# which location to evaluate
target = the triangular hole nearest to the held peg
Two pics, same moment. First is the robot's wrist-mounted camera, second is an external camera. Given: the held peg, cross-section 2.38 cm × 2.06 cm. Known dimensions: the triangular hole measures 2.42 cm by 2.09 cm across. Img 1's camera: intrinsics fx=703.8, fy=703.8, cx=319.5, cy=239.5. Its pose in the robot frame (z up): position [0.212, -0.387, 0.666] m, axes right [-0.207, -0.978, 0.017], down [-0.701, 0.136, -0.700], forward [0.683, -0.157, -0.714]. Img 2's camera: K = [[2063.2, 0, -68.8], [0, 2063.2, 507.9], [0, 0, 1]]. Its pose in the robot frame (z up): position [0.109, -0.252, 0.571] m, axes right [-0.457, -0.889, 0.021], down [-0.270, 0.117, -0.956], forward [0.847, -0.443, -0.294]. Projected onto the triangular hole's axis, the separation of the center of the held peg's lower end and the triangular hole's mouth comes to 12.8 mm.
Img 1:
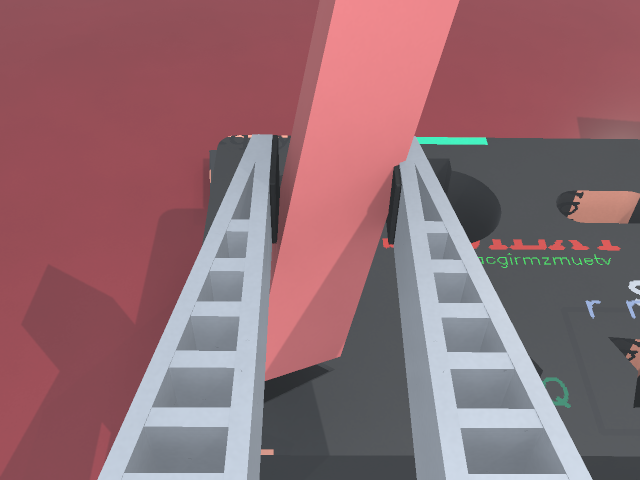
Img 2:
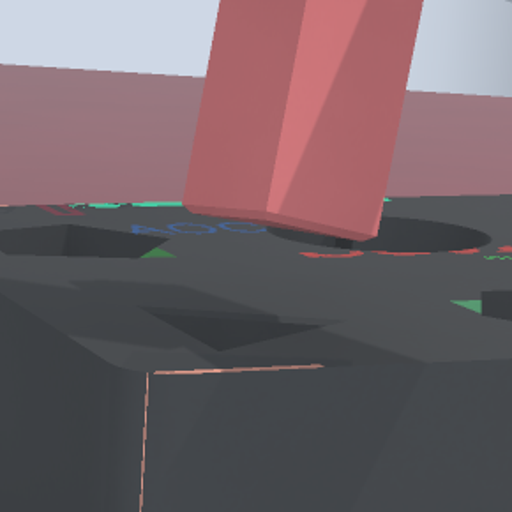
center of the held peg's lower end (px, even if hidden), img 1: (281, 351)
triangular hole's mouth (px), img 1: (273, 369)
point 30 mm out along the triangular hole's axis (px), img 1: (268, 290)
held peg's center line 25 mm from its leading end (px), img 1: (301, 271)
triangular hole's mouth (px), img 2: (234, 325)
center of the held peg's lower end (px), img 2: (273, 224)
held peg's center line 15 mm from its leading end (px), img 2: (297, 97)
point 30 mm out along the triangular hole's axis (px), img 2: (250, 73)
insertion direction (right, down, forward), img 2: [-0.02, 0.96, 0.29]
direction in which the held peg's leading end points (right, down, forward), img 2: [-0.17, 0.98, 0.13]
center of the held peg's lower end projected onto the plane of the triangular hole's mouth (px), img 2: (265, 331)
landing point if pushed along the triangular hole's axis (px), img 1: (282, 382)
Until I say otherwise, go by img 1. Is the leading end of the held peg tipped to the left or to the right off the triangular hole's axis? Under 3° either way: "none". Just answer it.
left
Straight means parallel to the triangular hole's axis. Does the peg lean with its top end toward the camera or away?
away
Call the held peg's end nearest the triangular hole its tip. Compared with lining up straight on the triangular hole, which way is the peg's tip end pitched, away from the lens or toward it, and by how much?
Toward the lens, 6°
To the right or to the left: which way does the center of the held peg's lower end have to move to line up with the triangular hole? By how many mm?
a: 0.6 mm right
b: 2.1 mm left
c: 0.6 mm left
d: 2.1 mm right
b
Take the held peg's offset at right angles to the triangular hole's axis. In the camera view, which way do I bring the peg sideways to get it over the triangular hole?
To the left
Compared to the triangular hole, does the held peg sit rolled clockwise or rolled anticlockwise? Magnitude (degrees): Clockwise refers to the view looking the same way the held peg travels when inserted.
0°
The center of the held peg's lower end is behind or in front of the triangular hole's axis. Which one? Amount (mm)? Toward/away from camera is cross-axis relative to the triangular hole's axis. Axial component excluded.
4.0 mm in front
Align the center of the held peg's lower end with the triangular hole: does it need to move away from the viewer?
yes
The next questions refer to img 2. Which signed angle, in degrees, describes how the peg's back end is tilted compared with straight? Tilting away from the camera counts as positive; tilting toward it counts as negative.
+11°
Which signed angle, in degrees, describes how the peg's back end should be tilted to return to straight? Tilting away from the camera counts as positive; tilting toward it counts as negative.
-11°
